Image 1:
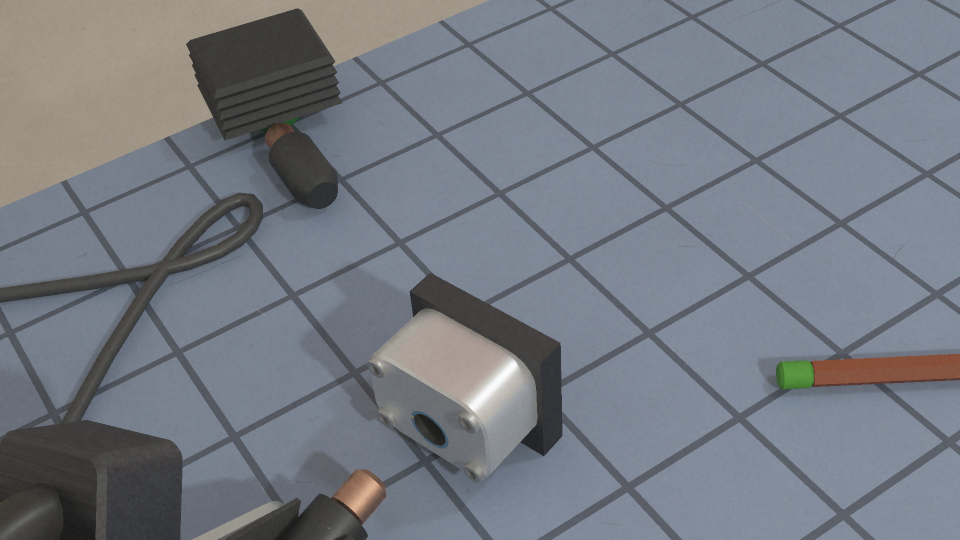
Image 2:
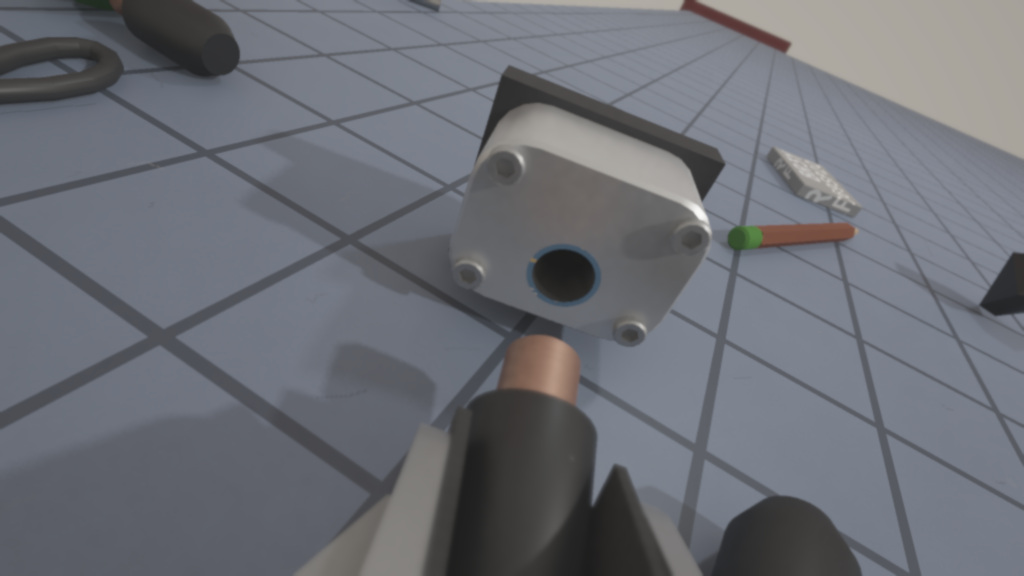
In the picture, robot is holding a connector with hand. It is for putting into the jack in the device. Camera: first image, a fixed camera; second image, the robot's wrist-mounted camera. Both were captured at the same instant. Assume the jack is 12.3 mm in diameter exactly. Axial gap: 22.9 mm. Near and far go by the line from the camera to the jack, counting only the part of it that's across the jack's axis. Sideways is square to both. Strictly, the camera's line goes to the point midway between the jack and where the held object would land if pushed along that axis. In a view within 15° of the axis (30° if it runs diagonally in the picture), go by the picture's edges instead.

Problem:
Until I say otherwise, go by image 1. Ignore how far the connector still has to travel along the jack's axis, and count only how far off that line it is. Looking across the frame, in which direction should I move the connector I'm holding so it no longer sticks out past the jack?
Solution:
To the right.
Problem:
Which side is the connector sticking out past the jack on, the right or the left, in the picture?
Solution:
left
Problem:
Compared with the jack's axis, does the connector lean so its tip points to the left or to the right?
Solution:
Left
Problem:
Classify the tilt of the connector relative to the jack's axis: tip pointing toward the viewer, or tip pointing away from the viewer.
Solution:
Toward
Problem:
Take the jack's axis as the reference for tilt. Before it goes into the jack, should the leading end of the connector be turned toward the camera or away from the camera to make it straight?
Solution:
away
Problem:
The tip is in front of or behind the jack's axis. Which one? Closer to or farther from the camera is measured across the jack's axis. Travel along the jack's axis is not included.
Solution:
Behind
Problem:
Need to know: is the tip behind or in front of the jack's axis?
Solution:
Behind
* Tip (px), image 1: [374, 479]
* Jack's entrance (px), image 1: [429, 429]
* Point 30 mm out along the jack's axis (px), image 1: [361, 498]
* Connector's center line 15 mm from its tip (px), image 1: [340, 518]
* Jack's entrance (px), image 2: [563, 276]
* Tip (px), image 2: [544, 352]
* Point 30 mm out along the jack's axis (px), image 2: [549, 387]
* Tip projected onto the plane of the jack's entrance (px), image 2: [555, 274]
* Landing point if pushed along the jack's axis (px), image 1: [425, 427]
